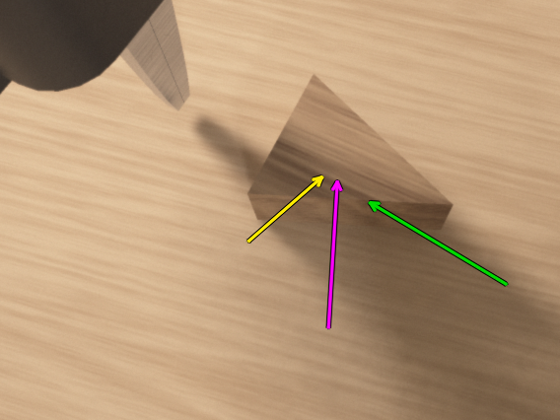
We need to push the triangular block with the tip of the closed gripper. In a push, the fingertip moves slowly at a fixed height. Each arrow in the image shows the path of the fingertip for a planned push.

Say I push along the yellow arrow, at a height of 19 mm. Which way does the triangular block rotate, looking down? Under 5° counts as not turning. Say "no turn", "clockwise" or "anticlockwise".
clockwise
